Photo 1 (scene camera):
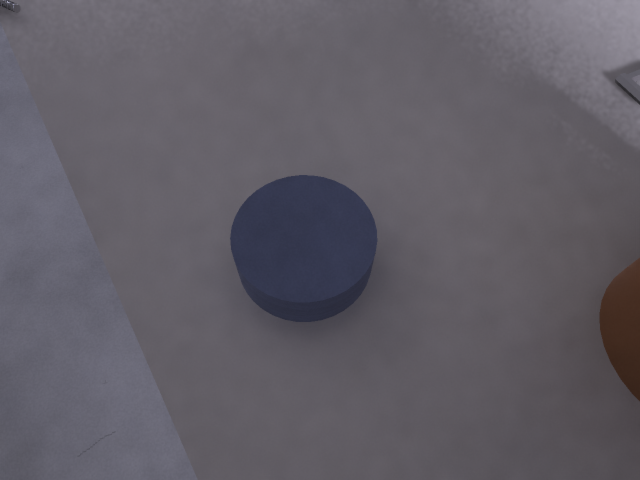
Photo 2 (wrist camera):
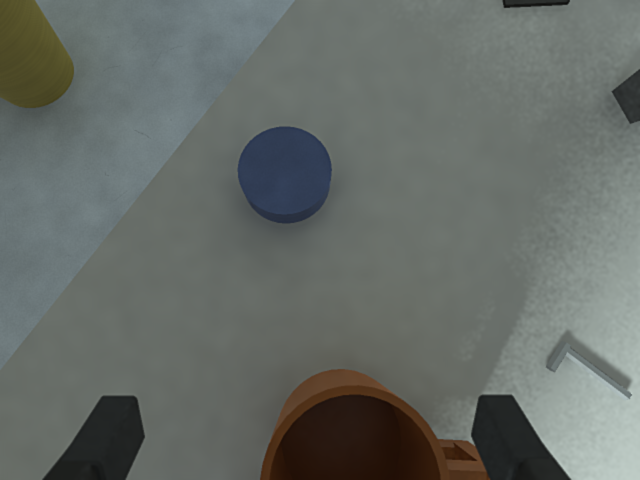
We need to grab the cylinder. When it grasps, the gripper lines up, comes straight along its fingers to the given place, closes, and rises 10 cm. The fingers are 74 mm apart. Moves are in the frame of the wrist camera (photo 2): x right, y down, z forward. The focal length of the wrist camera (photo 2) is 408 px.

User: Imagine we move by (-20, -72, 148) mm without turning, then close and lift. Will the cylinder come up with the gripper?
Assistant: No

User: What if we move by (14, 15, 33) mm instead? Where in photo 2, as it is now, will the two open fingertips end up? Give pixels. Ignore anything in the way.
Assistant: (234, 418) and (477, 417)

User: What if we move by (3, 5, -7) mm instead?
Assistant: (142, 457) and (502, 455)

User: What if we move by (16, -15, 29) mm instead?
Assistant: (239, 322) and (489, 323)
